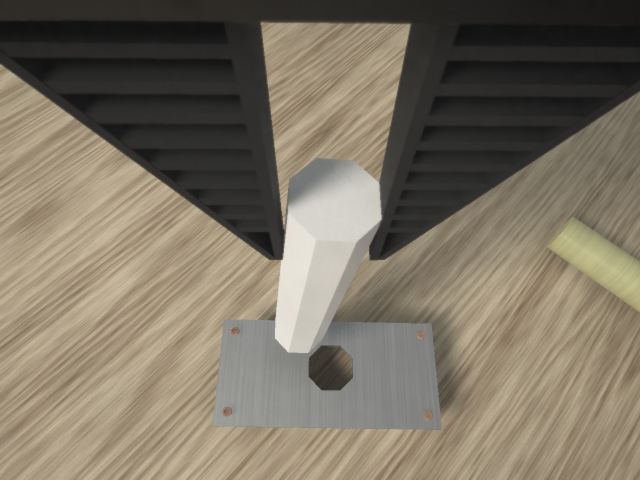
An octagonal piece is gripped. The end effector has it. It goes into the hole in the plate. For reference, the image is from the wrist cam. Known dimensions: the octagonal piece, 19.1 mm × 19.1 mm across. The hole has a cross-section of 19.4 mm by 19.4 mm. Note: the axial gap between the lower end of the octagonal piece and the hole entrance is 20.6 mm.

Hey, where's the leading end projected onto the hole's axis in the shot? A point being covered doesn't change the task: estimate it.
(333, 356)

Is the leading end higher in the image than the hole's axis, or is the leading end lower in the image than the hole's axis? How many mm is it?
higher, 11.1 mm

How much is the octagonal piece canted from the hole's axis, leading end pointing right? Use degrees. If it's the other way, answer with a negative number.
-4

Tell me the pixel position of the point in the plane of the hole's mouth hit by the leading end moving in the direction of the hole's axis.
(299, 341)

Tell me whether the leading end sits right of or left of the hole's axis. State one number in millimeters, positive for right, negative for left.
-14.0

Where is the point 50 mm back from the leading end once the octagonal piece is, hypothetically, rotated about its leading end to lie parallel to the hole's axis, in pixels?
(297, 284)

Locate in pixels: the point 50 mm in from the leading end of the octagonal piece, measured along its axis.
(310, 287)

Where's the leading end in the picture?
(298, 328)

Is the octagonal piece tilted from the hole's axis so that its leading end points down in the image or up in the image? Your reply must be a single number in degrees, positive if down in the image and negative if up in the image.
-1

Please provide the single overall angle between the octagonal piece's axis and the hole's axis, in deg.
5°
